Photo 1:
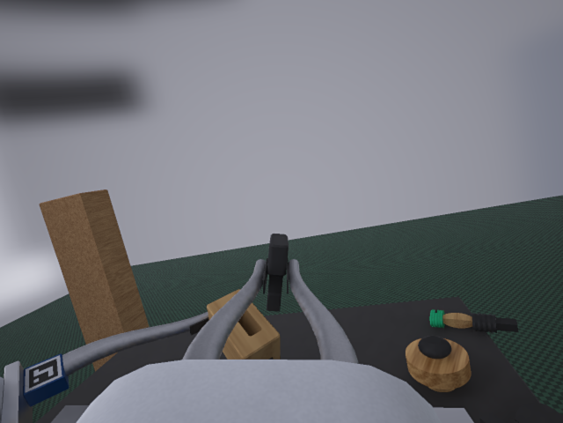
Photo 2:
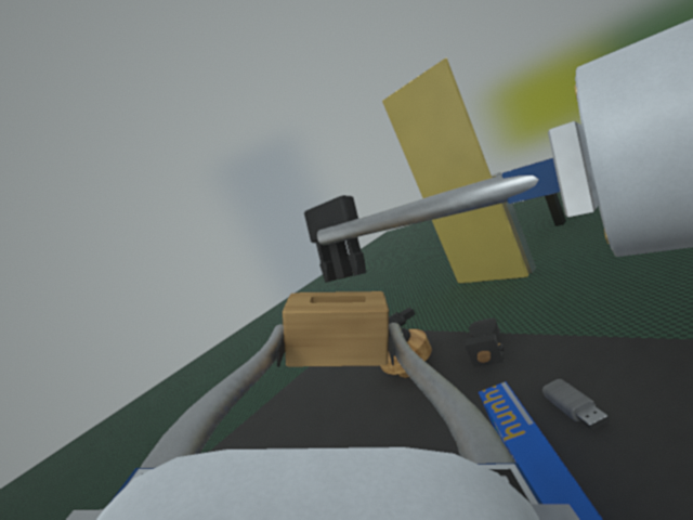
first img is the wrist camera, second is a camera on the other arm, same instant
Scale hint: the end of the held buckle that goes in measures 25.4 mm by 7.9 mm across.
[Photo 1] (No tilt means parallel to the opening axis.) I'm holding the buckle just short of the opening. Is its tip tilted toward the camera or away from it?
Toward the camera.

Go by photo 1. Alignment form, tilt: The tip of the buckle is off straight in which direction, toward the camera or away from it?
The tip is off straight by 20° toward the camera.

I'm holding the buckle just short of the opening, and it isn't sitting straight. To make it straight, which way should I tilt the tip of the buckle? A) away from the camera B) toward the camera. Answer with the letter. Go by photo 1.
A

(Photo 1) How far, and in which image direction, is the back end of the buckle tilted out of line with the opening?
8° to the right

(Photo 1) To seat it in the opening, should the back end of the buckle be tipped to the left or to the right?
left

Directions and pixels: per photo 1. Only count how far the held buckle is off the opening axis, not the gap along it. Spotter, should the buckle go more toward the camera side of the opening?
Yes

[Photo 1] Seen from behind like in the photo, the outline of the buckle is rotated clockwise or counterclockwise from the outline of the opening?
clockwise

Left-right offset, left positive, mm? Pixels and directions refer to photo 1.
-18 mm

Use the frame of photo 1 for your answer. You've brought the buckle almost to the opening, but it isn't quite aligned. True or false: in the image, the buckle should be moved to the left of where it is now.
True

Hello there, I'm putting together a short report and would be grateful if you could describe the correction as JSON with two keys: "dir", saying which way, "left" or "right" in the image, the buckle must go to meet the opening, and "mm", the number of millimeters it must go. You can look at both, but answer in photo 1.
{"dir": "left", "mm": 18}
